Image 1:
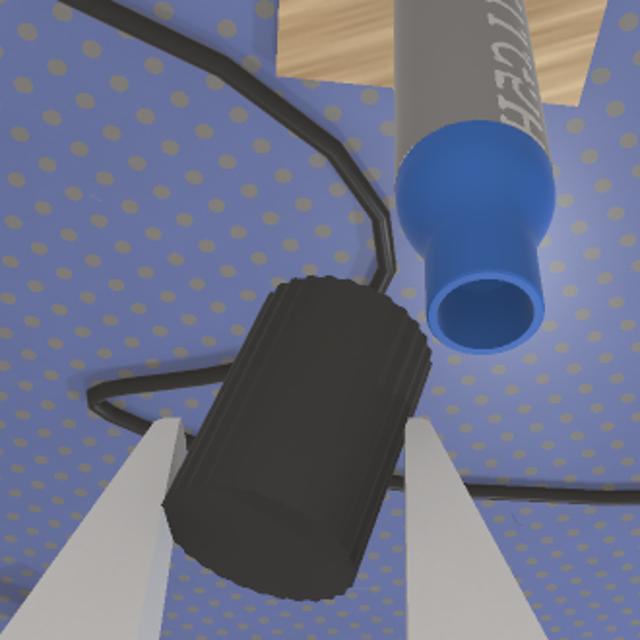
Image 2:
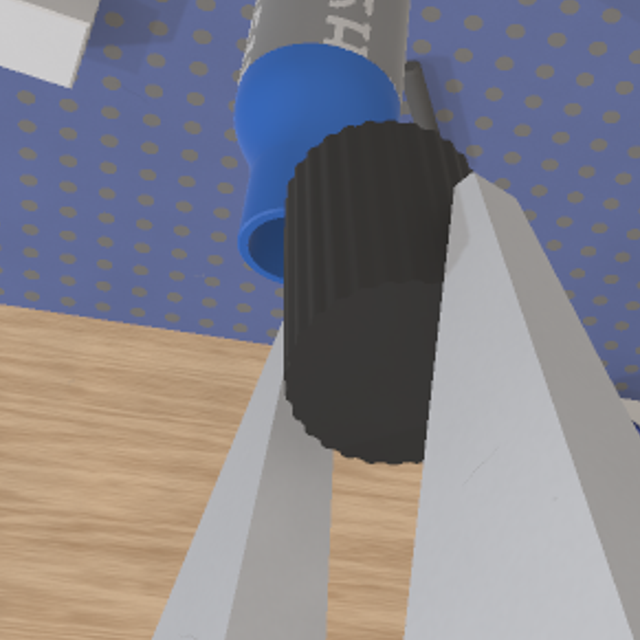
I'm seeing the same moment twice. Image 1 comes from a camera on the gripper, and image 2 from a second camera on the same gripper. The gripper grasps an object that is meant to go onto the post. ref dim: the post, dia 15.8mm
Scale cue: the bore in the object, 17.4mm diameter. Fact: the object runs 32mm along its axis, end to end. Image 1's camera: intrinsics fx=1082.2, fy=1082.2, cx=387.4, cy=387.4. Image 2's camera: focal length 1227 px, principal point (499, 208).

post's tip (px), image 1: (485, 315)
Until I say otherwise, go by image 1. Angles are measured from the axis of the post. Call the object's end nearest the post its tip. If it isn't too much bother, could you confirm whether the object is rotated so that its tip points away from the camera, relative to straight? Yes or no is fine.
No
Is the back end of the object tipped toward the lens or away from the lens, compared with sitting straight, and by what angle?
Away from the lens, 3°
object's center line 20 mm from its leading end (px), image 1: (293, 462)
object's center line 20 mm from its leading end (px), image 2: (395, 304)
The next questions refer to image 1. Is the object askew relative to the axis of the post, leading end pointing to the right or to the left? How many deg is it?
17° right
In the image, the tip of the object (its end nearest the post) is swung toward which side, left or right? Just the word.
right
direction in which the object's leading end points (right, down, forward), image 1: [0.29, -0.75, 0.60]
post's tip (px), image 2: (297, 250)
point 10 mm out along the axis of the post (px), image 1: (490, 370)
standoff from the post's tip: 4.8 mm
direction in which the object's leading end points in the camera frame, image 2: [-0.14, -0.53, 0.84]
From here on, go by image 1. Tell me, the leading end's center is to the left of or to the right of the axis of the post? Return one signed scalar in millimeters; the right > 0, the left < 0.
-18.4
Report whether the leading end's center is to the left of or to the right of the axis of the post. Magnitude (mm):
18.4 mm left
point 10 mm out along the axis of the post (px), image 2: (288, 310)
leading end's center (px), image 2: (383, 205)
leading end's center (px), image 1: (345, 340)
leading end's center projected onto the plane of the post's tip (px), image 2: (385, 177)
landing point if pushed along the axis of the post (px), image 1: (346, 315)
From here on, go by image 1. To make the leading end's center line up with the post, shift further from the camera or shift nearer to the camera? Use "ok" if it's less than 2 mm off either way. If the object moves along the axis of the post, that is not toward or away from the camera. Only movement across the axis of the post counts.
ok
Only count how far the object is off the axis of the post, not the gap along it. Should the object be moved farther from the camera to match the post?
Yes
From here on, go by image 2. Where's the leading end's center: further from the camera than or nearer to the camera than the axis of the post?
nearer
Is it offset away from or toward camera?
Toward
